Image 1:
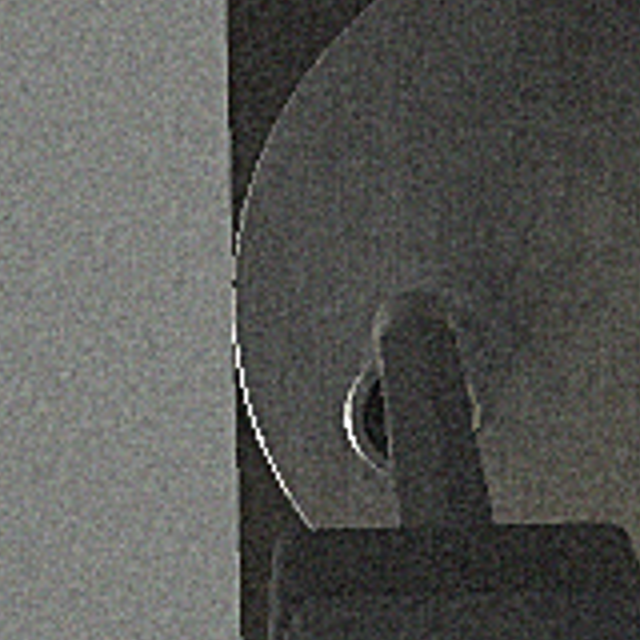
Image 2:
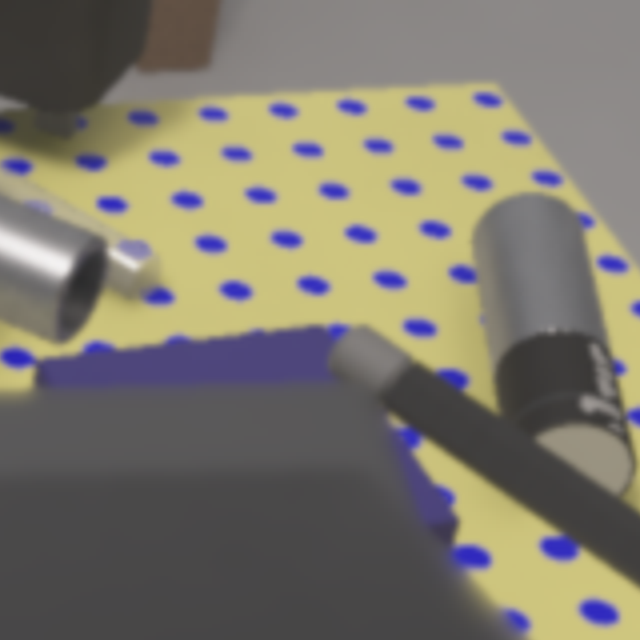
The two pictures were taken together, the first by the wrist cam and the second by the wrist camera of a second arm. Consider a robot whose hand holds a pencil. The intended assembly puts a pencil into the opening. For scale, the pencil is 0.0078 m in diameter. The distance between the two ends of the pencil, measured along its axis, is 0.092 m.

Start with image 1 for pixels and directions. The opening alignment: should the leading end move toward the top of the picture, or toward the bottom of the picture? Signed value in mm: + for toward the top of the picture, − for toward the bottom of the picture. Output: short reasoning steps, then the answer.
Leading end at (412, 326), opening at (411, 416)
Gap along the axis ≈ 30.1 mm
Pushed straight in, it lands at (436, 291)
Its miss has a component of 125.1 px toward the top of the picture
Scale that way ≈ 8.87 px/mm
Offset = 125.1 / 8.87 = 14.1 mm
Answer: -14.1
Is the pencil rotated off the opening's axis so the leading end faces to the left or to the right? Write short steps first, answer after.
Leading end at (412, 326)
30 mm back along its center line: (429, 434)
If it were straight, that would be at (380, 372)
The difference has a component of 49.7 px to the right
At about 12.21 px/mm, that's 49.7 / 12.21 = 4.1 mm
Its back end leans asin(4.1 / 30) = 8° that way, so its leading end points to the left
Answer: left
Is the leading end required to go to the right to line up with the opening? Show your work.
Leading end at (412, 326), opening at (411, 416)
Gap along the axis ≈ 30.1 mm
Pushed straight in, it lands at (436, 291)
Its miss has a component of 22.6 px to the right
Scale that way ≈ 8.91 px/mm
Offset = 22.6 / 8.91 = 2.5 mm
Answer: no
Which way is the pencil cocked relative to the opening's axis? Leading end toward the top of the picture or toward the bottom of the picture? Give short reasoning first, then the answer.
Leading end at (412, 326)
30 mm back along its center line: (429, 434)
If it were straight, that would be at (380, 372)
The difference has a component of 62.2 px toward the bottom of the picture
At about 12.09 px/mm, that's 62.2 / 12.09 = 5.1 mm
Its back end leans asin(5.1 / 30) = 10° that way, so its leading end points toward the top of the picture
Answer: up
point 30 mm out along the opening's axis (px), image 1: (384, 468)
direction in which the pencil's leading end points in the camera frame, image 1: [0.03, -0.41, 0.91]
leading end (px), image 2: (342, 344)
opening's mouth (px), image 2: (82, 291)
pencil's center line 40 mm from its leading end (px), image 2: (609, 529)
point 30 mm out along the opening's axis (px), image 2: (298, 381)
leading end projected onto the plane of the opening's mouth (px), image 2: (132, 260)
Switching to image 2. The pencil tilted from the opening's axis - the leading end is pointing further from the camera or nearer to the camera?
further
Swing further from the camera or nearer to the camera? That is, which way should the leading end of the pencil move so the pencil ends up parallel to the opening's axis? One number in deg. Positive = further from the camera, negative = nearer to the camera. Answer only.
-4
